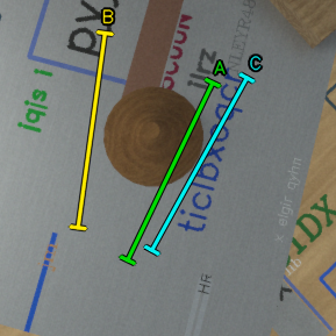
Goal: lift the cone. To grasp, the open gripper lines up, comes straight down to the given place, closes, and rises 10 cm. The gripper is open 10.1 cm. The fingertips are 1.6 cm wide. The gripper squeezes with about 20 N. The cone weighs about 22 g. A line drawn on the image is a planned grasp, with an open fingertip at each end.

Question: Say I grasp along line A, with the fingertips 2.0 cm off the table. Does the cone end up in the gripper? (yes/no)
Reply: no
